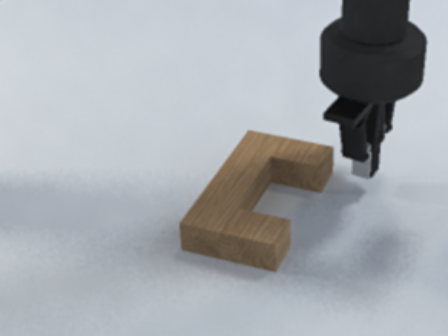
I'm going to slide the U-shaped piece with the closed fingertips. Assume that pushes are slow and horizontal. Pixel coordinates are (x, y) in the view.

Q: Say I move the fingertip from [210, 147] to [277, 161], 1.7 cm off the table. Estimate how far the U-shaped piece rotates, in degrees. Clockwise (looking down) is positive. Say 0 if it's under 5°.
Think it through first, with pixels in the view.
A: In the view, it goes mostly right.
The center of mass is at [252, 194]. Projected to the push's height, it's at [252, 188].
The push's line passes above the center of mass.
Pushing right, above the center of mass, turns it clockwise.
Answer: 27
